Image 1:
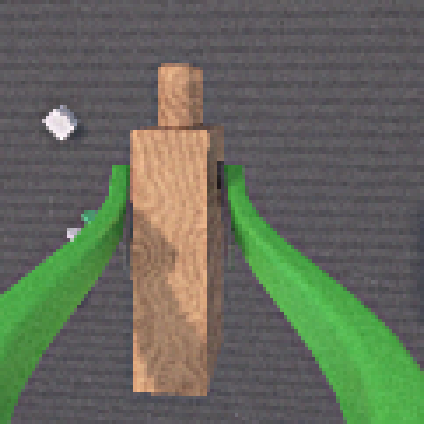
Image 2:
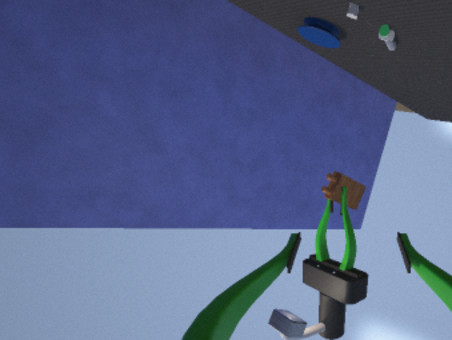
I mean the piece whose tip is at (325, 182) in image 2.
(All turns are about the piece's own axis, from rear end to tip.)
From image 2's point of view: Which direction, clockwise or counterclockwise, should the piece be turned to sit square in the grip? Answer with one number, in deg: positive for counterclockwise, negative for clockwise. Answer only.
+8.4
